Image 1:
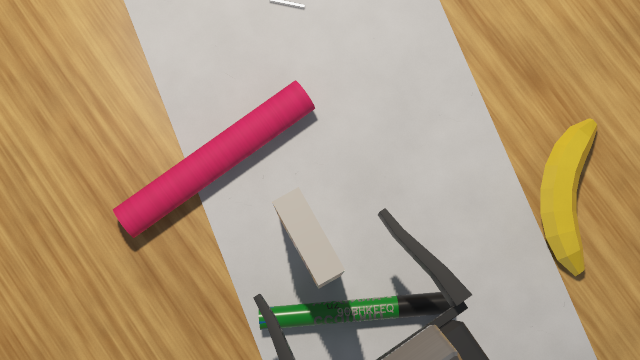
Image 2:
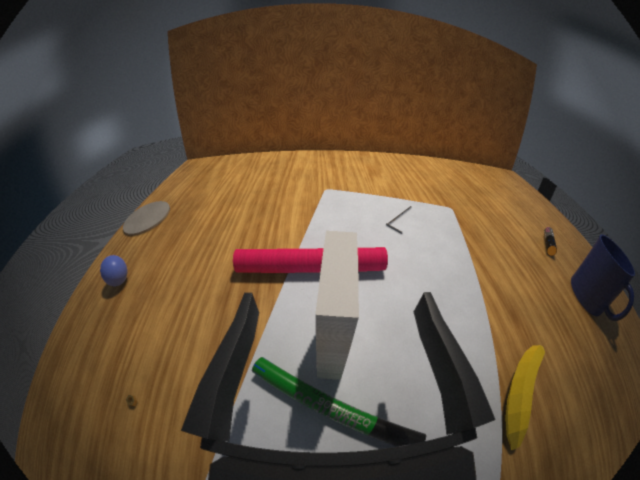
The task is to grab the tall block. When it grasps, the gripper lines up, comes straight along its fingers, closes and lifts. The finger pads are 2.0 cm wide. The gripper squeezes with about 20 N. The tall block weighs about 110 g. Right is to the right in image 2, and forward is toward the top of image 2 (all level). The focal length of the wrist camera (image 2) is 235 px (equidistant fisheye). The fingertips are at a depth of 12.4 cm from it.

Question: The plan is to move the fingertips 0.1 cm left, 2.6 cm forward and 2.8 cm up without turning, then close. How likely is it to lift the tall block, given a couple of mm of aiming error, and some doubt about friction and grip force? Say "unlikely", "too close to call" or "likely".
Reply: too close to call

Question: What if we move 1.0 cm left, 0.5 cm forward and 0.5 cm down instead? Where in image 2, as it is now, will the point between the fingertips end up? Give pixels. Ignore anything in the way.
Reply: [321, 303]

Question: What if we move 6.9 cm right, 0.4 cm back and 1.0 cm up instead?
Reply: [459, 294]

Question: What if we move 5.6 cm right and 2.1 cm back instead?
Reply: [442, 331]

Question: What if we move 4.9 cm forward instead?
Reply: [335, 245]

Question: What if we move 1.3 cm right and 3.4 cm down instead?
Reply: [355, 332]

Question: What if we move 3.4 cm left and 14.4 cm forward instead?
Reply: [296, 183]

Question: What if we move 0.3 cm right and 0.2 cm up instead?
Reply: [345, 303]
